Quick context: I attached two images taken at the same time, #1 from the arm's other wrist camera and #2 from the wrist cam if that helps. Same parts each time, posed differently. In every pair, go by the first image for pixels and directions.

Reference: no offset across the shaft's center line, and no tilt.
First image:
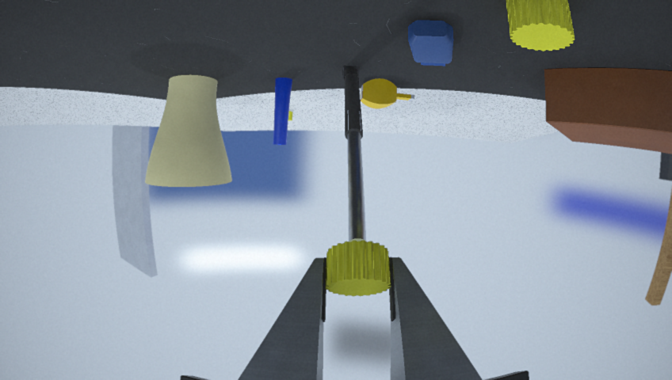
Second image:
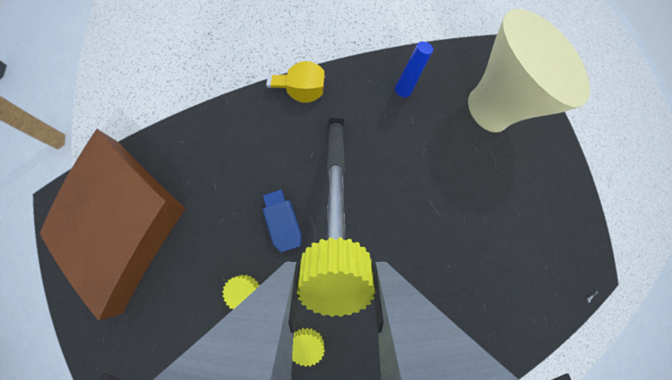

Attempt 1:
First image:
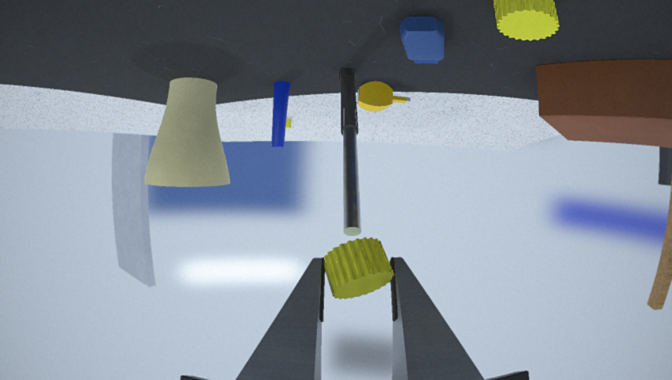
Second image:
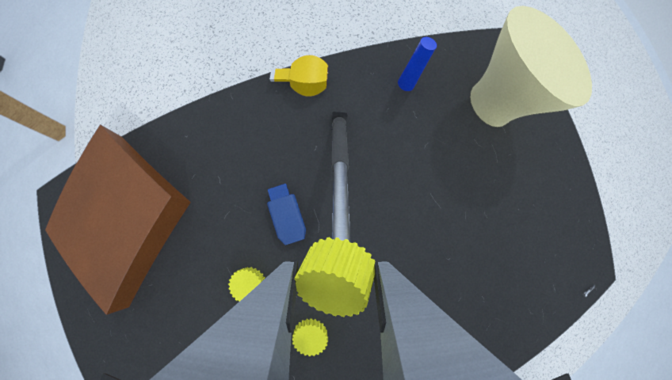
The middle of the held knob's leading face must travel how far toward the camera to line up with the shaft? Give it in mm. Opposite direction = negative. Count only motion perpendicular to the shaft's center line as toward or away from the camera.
+2.9
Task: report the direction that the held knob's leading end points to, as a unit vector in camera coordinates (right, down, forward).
[-0.27, -0.75, 0.60]

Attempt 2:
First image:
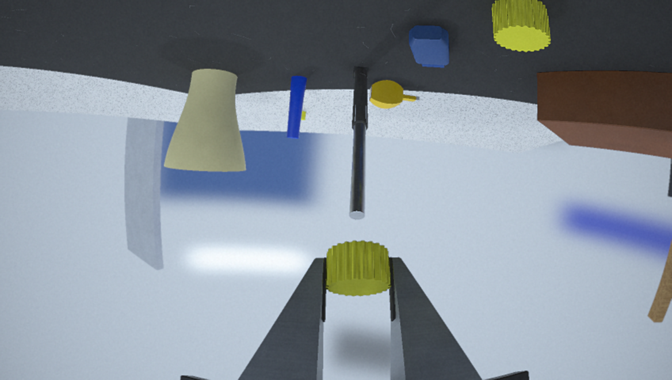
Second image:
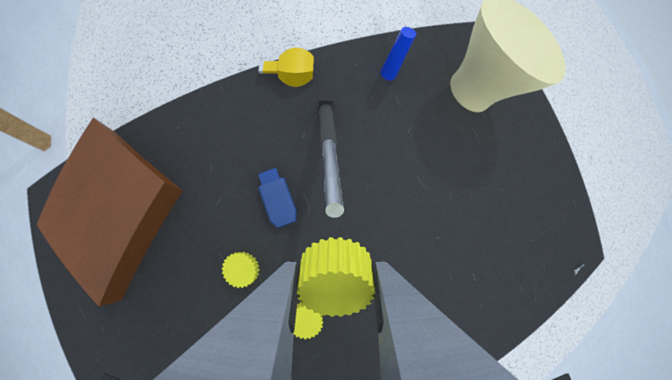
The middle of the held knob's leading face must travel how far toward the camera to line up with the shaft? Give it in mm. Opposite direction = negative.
-6.3
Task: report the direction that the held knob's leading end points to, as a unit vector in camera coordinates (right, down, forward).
[0.02, -0.81, 0.59]
